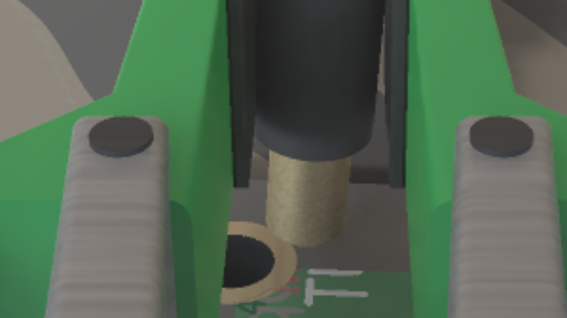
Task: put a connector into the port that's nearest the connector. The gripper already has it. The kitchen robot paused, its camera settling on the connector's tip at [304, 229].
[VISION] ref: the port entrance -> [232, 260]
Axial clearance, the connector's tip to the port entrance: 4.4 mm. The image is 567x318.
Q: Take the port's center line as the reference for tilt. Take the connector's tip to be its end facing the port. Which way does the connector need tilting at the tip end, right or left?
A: Right
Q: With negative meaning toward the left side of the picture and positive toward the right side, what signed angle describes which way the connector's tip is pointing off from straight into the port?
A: -3°
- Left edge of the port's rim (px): [189, 261]
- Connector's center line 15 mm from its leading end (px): [313, 118]
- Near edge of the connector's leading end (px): [305, 247]
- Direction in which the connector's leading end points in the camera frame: [-0.07, 0.88, 0.47]
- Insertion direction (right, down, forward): [-0.02, 0.88, 0.47]
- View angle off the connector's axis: 52 degrees
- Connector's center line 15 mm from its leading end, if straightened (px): [306, 117]
